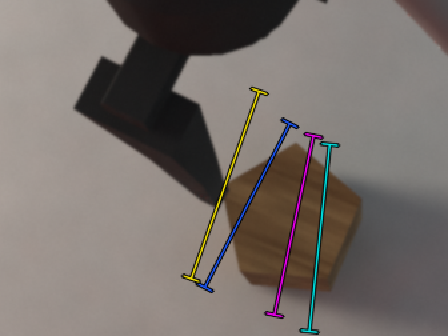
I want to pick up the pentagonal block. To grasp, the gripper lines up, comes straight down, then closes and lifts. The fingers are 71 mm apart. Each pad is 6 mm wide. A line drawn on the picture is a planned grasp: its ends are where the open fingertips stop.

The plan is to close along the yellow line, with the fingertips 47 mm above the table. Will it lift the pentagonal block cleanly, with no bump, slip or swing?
No.
